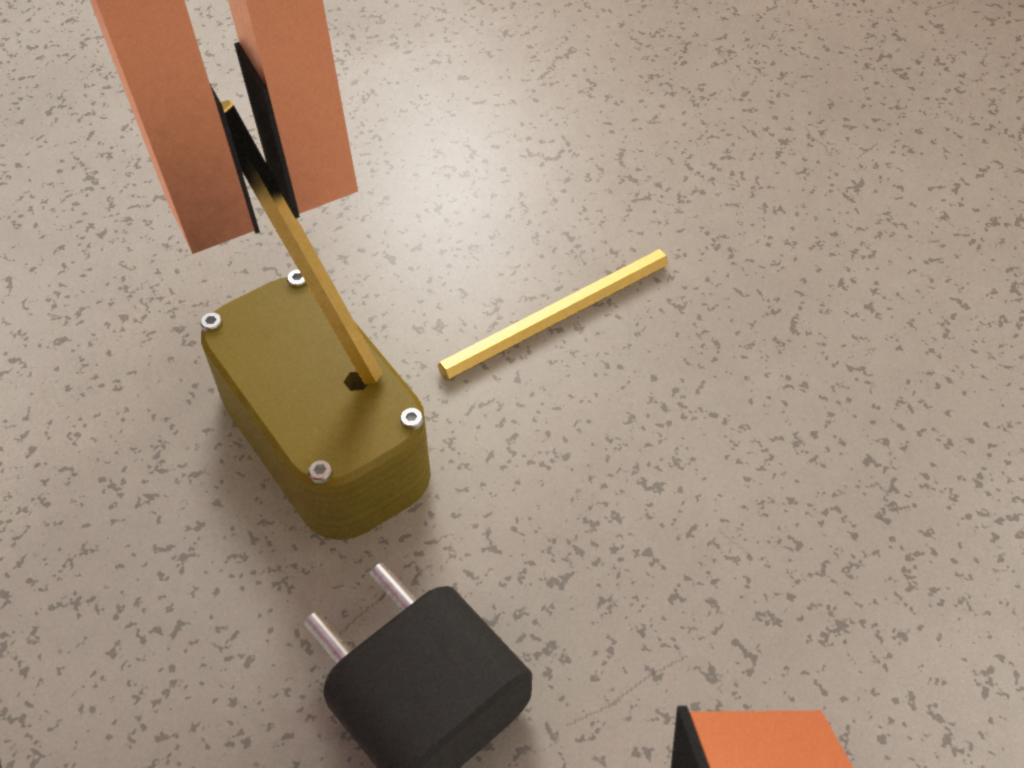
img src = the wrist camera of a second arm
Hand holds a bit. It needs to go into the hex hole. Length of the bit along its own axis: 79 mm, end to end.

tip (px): (372, 376)
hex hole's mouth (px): (356, 380)
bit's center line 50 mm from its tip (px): (283, 218)
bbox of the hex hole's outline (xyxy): [344, 371, 369, 390]
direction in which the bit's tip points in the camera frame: [0.32, 0.70, 0.64]
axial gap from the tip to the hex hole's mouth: 1.0 mm
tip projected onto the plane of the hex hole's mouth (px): (373, 379)

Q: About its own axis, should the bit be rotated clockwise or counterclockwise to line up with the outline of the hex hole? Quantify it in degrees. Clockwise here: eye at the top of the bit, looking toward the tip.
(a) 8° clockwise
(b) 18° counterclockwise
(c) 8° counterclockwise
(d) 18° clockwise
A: c

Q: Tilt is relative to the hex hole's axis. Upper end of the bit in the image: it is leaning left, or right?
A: left

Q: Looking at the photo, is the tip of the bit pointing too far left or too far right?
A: It's pointing too far right.

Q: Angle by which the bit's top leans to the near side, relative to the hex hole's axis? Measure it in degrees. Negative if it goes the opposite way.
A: -15

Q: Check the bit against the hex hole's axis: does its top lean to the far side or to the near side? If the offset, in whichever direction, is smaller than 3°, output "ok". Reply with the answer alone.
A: far side
